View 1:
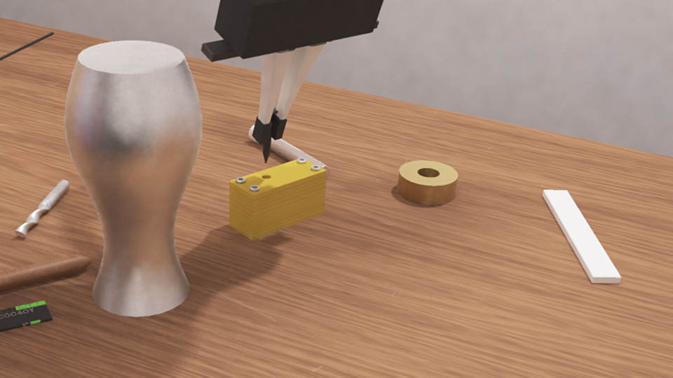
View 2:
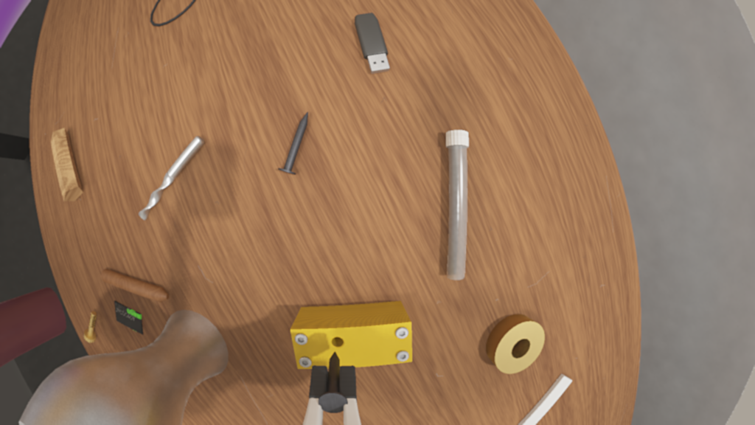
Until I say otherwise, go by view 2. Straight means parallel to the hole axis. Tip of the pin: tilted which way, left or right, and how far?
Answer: 2° to the left
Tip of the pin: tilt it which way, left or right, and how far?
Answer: 2° to the right
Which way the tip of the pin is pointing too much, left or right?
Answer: It points too much to the left.
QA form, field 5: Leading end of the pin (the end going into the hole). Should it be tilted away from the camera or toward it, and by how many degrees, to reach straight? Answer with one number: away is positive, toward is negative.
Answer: 2°
